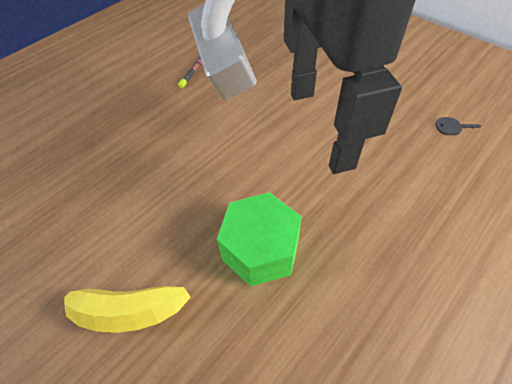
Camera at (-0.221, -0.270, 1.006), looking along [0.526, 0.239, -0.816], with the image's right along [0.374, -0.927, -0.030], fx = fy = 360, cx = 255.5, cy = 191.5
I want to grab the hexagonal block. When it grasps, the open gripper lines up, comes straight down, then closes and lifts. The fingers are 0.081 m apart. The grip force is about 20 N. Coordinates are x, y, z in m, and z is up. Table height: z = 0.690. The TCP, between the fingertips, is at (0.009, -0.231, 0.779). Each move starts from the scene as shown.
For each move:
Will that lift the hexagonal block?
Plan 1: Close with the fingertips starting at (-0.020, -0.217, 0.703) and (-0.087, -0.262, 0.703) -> No.
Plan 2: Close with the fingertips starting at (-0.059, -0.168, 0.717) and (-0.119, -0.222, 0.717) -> Yes.
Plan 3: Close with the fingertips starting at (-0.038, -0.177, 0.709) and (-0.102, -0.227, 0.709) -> No.
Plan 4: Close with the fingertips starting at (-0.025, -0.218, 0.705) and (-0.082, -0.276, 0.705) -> No.
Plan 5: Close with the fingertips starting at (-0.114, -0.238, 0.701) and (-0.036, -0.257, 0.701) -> No.
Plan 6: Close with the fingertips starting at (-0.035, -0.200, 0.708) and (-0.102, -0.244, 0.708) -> Yes.
